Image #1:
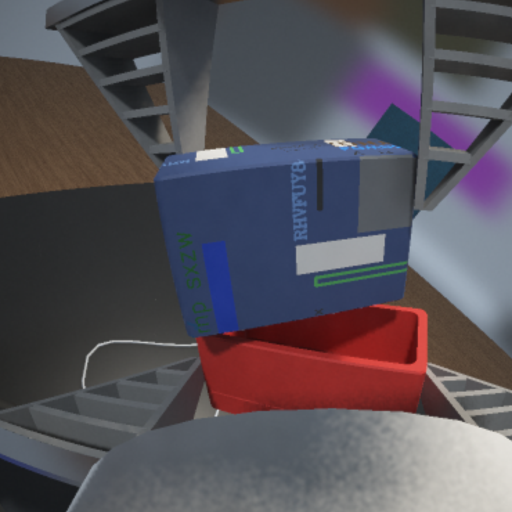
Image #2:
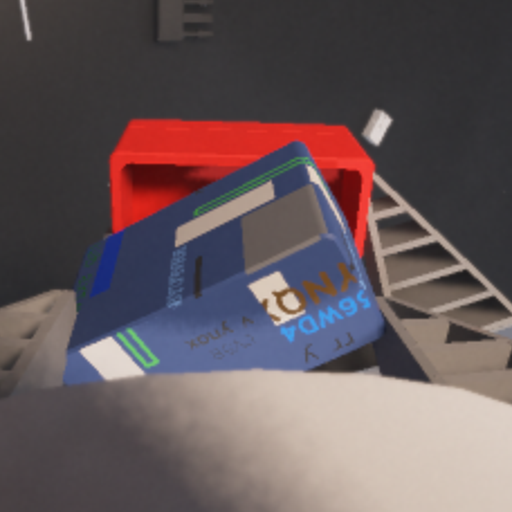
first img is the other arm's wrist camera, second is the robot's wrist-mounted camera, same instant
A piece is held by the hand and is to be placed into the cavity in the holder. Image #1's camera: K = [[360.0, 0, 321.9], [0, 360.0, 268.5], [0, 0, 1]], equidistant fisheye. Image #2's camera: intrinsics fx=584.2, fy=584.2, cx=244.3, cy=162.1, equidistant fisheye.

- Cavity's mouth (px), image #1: (315, 322)
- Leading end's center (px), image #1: (291, 293)
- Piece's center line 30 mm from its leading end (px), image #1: (284, 155)
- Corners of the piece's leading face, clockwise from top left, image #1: (190, 287), (367, 259), (403, 299), (189, 338)
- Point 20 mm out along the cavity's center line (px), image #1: (316, 238)
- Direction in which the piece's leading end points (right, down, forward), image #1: [0.01, 0.87, 0.49]
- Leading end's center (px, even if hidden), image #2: (213, 238)
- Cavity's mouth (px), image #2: (240, 217)
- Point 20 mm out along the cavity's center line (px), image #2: (245, 268)
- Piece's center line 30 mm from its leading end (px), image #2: (212, 350)
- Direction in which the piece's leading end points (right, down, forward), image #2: [-0.04, -0.41, 0.91]
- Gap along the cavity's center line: 7.2 mm
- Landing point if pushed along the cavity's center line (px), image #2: (213, 221)
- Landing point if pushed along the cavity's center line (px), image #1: (292, 321)

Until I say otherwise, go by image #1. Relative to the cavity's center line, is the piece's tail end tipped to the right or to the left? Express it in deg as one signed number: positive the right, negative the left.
-2

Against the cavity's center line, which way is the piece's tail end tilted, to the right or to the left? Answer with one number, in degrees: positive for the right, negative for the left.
-2

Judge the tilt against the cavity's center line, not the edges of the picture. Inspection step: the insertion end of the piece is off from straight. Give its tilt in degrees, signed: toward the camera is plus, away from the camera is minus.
-5°

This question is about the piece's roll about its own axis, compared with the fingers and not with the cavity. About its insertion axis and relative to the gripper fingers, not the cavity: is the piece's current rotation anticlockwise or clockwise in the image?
anticlockwise

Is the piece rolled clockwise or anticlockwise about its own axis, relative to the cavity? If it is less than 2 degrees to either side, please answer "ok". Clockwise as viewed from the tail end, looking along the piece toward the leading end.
Anticlockwise

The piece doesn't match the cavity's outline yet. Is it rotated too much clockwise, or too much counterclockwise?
It's rotated too much counterclockwise.

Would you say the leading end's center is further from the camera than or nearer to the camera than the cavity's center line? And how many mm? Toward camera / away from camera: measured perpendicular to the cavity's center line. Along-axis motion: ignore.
Further, 0.4 mm

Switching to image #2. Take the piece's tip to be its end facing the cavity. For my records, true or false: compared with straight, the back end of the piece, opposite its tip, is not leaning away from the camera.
False

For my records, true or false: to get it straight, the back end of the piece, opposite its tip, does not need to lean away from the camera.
True
